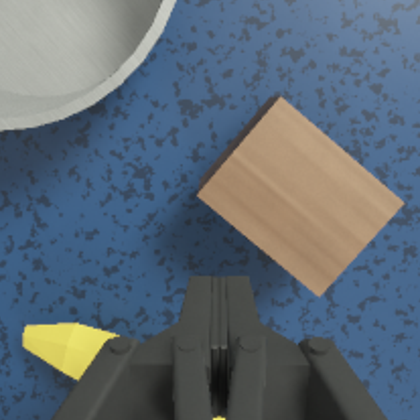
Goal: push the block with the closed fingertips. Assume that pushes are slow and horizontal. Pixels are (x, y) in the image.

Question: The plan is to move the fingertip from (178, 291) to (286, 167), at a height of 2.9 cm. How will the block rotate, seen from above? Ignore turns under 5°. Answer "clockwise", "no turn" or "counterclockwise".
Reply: clockwise
